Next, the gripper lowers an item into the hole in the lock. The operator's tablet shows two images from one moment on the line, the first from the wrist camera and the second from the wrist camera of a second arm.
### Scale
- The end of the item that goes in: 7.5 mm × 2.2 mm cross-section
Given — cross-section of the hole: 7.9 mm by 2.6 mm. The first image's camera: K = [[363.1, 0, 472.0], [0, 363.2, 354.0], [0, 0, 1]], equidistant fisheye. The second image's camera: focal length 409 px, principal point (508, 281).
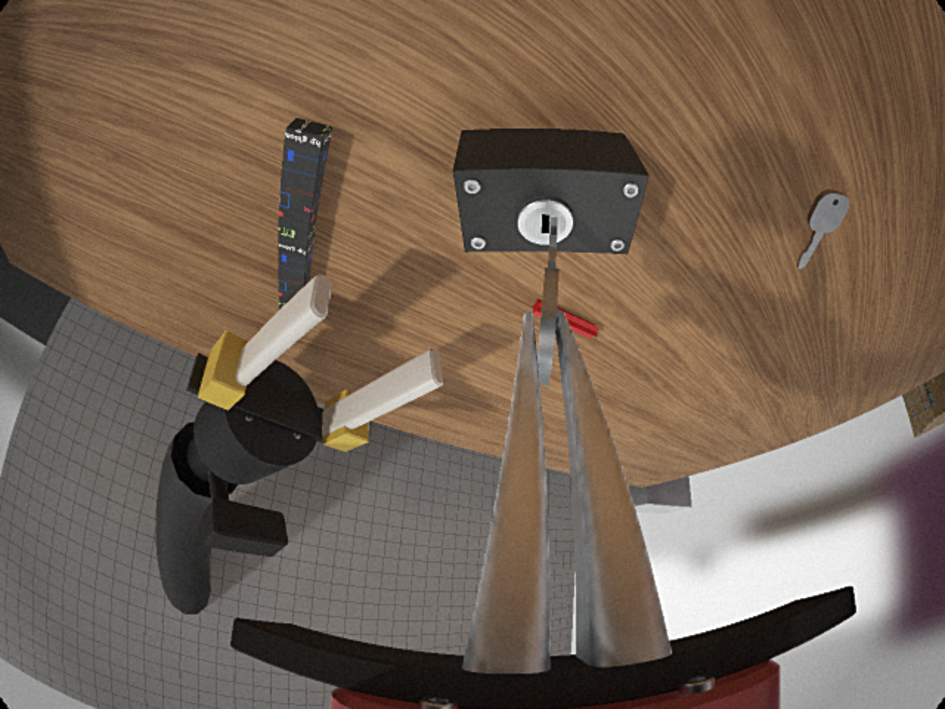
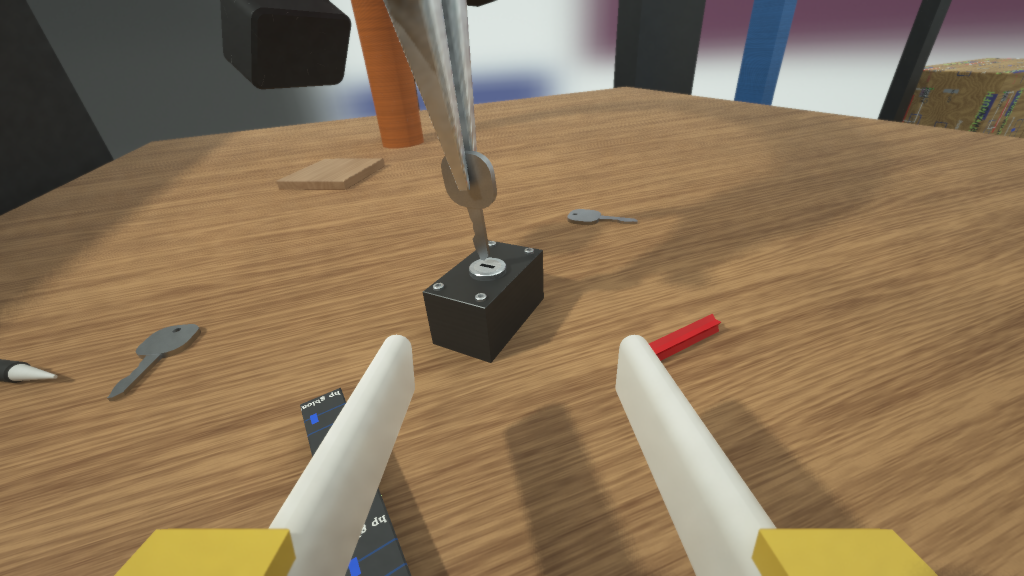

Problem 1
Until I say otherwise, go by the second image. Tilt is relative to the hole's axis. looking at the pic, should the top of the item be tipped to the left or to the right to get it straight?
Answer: right
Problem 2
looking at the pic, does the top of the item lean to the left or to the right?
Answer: left
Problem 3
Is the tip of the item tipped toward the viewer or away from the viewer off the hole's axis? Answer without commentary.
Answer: Away
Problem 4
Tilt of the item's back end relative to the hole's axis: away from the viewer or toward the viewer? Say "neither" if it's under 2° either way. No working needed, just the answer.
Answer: Toward
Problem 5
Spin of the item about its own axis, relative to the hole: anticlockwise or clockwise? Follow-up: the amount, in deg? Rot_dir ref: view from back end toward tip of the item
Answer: Anticlockwise, 1°
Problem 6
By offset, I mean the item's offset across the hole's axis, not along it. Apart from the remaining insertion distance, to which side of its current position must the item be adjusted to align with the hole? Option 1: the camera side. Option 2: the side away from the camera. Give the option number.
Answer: 1
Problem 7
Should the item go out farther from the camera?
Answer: No
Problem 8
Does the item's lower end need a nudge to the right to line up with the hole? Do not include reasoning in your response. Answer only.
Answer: Yes
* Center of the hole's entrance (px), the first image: (545, 224)
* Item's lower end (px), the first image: (554, 219)
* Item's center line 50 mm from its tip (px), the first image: (544, 356)
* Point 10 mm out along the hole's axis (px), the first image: (548, 244)
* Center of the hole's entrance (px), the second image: (487, 266)
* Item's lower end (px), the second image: (483, 259)
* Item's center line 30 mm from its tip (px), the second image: (473, 204)
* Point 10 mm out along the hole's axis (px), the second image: (485, 247)
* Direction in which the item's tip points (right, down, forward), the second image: [0.12, 0.79, 0.60]
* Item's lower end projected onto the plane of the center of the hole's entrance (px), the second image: (483, 262)
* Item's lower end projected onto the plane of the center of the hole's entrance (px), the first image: (553, 215)
